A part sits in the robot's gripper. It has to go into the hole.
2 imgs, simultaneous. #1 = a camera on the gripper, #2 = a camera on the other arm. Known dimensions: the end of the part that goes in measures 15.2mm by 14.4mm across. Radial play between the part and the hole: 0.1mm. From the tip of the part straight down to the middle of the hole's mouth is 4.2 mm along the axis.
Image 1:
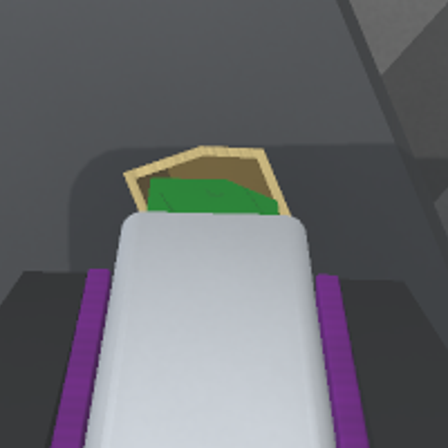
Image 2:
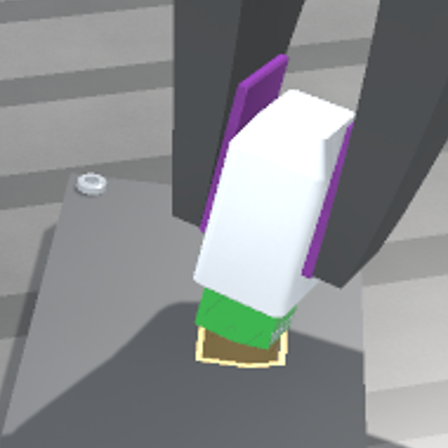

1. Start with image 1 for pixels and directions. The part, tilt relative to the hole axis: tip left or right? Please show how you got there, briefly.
Tip at [213, 244]
20 mm back along its center line: [211, 392]
If it were straight, that would be at [191, 400]
The difference has a component of 18.5 px right
At about 11.09 px/mm, that's 18.5 / 11.09 = 1.7 mm
Its tail end leans asin(1.7 / 20) = 5° that way, so its tip points left
Final answer: left
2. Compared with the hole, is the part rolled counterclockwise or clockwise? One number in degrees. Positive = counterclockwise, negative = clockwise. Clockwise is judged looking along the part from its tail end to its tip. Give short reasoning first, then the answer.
Across its tip, its midline runs from [150, 243] to [277, 246]
Matched to the hole, that would run from [154, 268] to [272, 221]
So it's rolled about 23° clockwise
Final answer: -23
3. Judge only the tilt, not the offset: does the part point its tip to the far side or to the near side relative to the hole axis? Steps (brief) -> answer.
Tip at [213, 244]
20 mm back along its center line: [211, 392]
If it were straight, that would be at [191, 400]
The difference has a component of 11.2 px to the near side
At about 10.4 px/mm, that's 11.2 / 10.4 = 1.1 mm
Its tail end leans asin(1.1 / 20) = 3° that way, so its tip points to the far side
Final answer: far side
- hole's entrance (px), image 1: [217, 219]
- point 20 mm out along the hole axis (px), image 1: [197, 362]
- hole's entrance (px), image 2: [241, 340]
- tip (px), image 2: [244, 323]
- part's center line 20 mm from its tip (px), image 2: [270, 237]
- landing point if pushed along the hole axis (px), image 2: [241, 340]
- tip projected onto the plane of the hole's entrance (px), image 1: [217, 219]
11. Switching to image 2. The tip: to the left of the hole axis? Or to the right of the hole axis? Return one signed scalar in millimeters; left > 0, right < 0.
0.0
